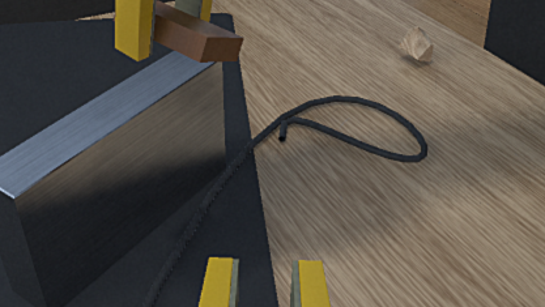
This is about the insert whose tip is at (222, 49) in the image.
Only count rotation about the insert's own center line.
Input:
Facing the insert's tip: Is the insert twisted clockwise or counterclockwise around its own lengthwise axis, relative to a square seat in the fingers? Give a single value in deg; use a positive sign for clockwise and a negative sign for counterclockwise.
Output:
+18
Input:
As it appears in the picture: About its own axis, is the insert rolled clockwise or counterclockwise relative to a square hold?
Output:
clockwise
